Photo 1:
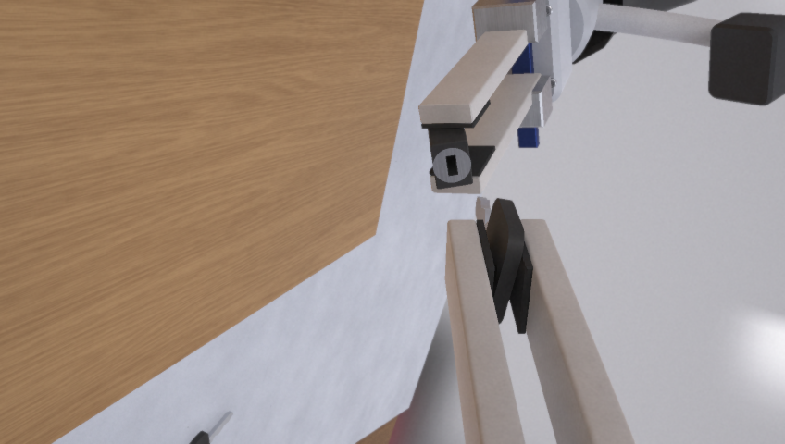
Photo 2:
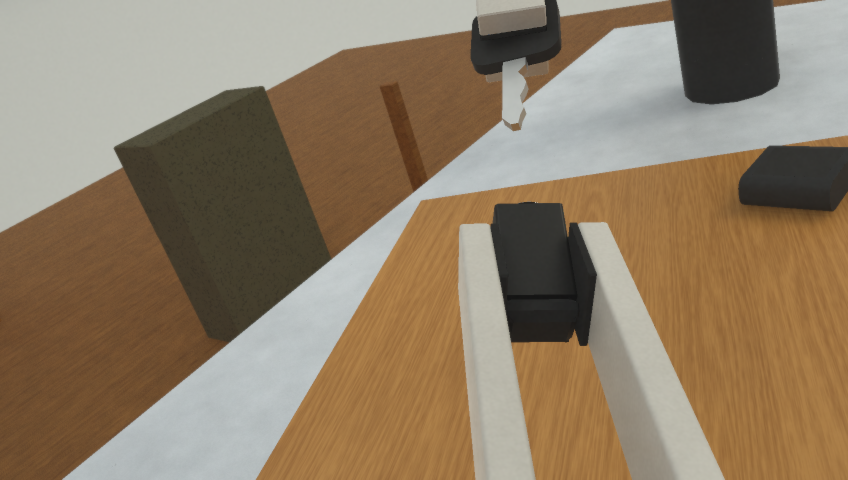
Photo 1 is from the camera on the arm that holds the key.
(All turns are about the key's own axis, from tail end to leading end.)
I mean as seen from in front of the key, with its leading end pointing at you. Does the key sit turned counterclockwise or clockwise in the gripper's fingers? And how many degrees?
counterclockwise, 10°
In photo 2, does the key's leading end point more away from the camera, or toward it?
toward
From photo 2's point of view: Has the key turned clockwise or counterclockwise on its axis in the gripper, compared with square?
counterclockwise
